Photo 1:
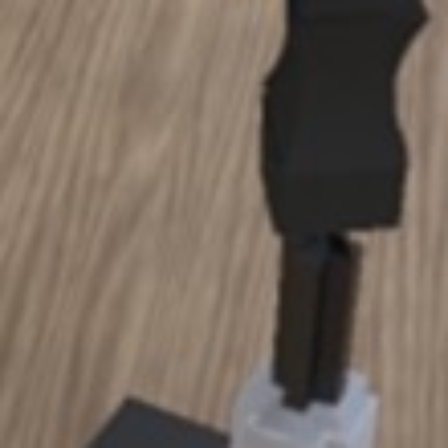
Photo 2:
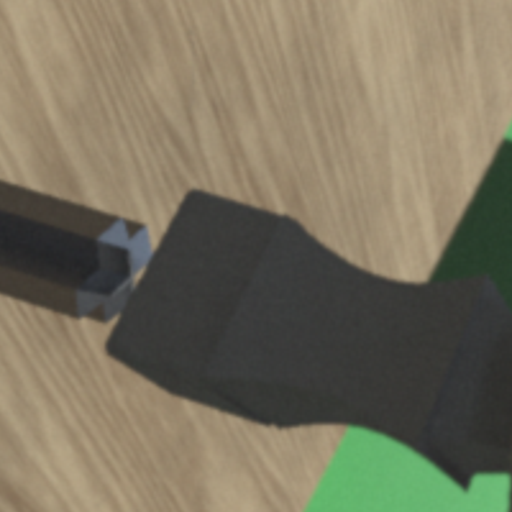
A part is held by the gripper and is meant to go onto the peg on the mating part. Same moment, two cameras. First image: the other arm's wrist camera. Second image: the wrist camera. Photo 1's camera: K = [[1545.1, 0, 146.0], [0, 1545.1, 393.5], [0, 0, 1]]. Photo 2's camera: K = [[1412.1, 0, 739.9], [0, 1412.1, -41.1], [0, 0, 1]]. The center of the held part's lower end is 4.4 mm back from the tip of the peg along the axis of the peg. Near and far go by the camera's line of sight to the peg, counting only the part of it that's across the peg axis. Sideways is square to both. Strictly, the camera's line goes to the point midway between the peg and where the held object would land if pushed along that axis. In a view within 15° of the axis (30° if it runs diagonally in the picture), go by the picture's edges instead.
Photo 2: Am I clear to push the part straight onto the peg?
Not yet. Roll the part 33° clockwise, as seen from its back end. Then slide it straight on.
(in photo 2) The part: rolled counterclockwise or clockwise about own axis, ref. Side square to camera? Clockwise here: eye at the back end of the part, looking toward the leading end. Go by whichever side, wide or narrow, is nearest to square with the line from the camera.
Clockwise
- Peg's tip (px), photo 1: [324, 228]
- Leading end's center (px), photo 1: [327, 195]
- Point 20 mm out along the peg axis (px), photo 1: [340, 72]
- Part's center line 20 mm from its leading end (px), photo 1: [341, 32]
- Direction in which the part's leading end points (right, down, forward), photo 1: [0.01, 0.72, 0.70]
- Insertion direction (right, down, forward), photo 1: [0.00, 0.71, 0.71]
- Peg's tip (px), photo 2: [132, 276]
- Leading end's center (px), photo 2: [179, 292]
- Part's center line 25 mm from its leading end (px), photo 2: [465, 384]
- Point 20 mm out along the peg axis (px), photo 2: [357, 347]
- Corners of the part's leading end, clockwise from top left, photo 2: [188, 183], [249, 242], [171, 396], [98, 350]
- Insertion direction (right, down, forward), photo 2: [-0.96, -0.24, 0.18]
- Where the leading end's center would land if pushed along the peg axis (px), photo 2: [131, 276]
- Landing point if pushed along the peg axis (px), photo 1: [324, 227]
